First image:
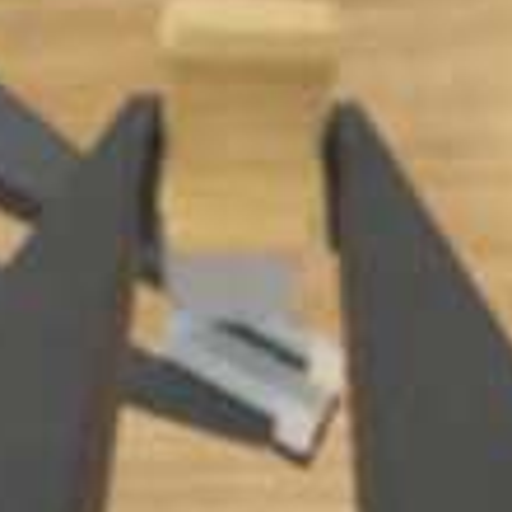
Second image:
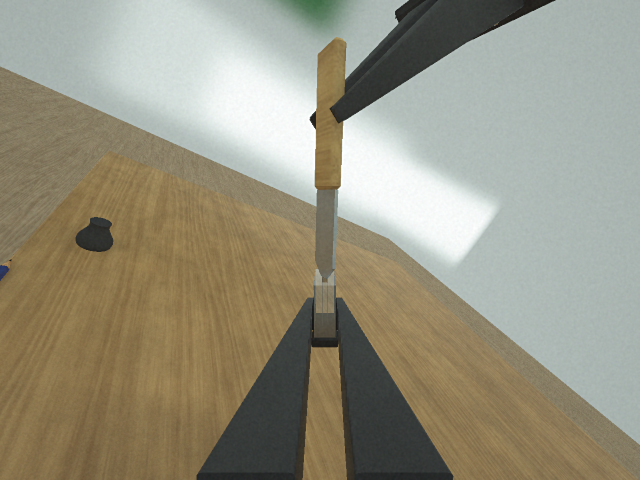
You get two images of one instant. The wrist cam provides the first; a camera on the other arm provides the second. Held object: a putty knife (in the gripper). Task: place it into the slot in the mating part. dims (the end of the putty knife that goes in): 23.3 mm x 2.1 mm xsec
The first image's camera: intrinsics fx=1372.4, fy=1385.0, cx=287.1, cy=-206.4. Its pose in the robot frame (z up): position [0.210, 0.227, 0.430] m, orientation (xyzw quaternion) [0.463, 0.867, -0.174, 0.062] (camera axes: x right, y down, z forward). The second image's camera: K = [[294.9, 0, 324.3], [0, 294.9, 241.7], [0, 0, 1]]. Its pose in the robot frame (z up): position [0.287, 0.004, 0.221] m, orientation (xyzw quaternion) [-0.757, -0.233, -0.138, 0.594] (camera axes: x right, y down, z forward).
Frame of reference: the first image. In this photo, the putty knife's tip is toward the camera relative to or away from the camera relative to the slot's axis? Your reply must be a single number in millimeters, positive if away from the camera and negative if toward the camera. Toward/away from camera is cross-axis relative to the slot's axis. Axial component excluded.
2.8

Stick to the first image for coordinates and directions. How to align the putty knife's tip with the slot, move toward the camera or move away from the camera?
toward

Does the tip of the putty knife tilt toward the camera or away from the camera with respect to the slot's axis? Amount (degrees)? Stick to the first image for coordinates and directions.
2° away

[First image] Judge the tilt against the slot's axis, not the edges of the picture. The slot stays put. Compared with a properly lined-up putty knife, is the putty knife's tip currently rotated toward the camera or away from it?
The tip is rotated 2° away from the camera.

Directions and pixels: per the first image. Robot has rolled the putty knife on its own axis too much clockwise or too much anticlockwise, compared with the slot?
anticlockwise

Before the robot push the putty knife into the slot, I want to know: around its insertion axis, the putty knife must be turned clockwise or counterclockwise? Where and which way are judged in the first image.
Clockwise
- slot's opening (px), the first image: (252, 338)
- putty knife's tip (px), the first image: (227, 319)
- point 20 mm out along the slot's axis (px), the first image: (255, 304)
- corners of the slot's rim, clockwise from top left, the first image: (202, 300), (312, 362), (304, 377), (194, 315)
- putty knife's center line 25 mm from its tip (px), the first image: (230, 281)
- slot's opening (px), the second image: (324, 276)
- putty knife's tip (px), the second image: (324, 277)
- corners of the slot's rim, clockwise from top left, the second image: (322, 270), (327, 270), (327, 282), (322, 282)
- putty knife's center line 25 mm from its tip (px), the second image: (325, 236)
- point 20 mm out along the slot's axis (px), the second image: (324, 245)
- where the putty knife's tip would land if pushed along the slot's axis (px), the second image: (324, 279)
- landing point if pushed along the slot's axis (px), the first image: (227, 322)
